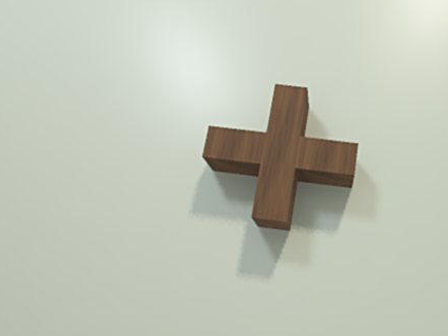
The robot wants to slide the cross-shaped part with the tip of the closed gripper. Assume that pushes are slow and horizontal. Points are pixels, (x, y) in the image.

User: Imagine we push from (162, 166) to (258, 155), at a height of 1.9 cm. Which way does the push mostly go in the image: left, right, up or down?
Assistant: right

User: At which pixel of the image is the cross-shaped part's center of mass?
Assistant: (282, 157)

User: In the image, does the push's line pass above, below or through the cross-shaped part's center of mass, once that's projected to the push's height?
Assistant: Through it

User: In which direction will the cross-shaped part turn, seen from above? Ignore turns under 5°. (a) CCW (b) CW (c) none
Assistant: c
